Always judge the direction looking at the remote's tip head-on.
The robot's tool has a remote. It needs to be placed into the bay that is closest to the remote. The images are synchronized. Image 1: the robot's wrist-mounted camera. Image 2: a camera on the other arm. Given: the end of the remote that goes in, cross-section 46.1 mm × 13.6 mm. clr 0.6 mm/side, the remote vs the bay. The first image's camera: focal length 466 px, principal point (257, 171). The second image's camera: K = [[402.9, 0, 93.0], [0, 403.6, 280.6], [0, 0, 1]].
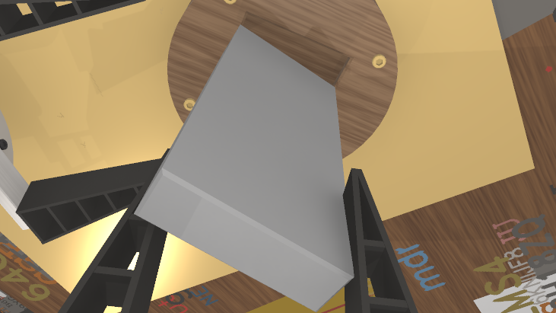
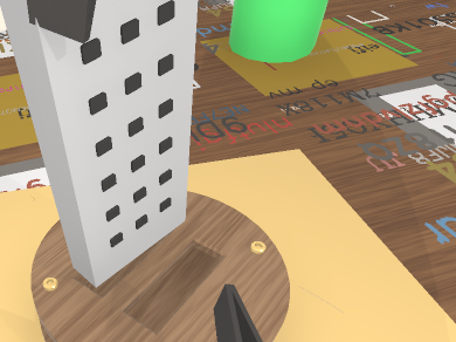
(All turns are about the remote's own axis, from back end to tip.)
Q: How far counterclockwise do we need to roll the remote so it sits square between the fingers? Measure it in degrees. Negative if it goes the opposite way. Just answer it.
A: -27.2
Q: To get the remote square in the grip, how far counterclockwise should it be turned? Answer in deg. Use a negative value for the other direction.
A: -27.2
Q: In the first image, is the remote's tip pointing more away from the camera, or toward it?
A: Away
